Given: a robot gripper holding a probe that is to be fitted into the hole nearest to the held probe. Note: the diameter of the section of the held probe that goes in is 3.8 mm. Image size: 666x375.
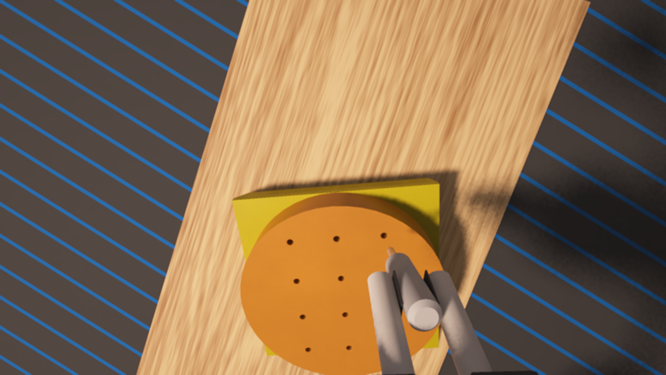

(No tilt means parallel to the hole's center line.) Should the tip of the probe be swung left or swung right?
It should be swung right.
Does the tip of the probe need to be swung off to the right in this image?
Yes.
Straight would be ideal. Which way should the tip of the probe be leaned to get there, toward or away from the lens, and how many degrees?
Toward the lens, 9.1°
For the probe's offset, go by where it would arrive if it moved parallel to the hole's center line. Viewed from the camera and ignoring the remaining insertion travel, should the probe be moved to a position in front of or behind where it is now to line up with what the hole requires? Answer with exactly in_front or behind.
behind
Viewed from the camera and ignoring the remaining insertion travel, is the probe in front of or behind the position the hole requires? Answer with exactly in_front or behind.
in_front
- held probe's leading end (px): (388, 246)
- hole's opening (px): (384, 235)
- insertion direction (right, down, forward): [0.04, -0.35, 0.94]
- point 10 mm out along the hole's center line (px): (385, 244)
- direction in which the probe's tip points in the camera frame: [-0.04, -0.18, 0.98]
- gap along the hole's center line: 22 mm
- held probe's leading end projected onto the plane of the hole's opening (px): (385, 228)
